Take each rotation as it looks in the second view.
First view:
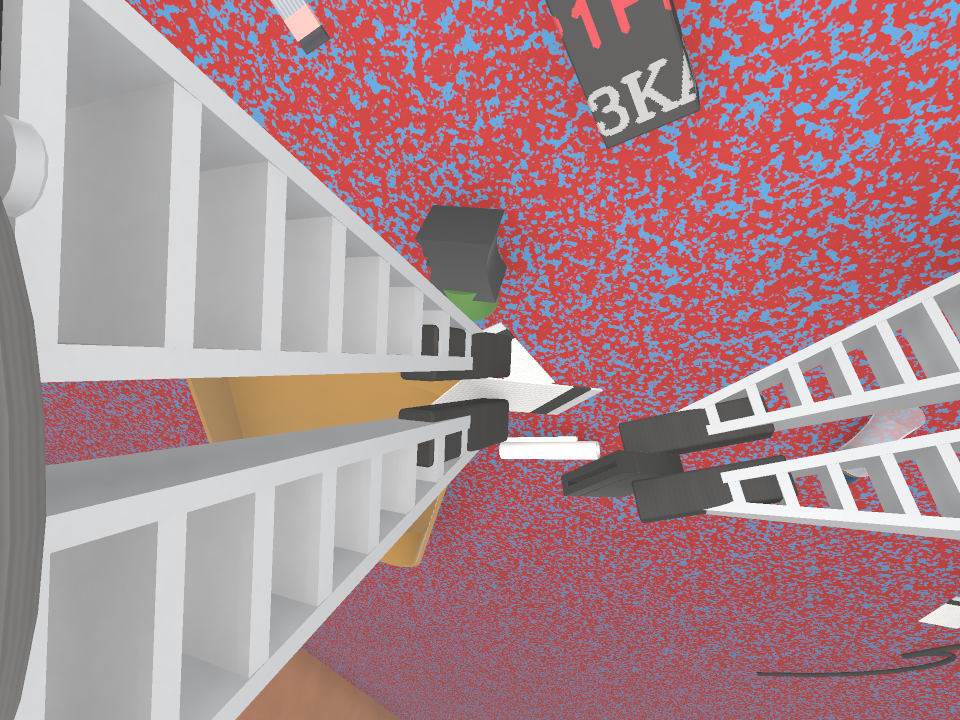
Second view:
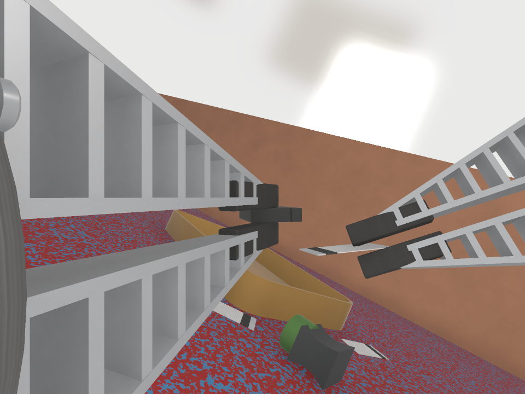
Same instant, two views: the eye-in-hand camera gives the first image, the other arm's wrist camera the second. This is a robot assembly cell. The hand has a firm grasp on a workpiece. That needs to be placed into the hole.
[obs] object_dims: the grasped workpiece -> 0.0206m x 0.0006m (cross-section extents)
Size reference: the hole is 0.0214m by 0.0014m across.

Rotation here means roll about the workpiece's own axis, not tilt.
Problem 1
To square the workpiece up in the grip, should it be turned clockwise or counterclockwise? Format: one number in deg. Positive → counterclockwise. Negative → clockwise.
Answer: 25
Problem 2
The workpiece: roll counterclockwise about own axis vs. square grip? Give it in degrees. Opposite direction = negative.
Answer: -25
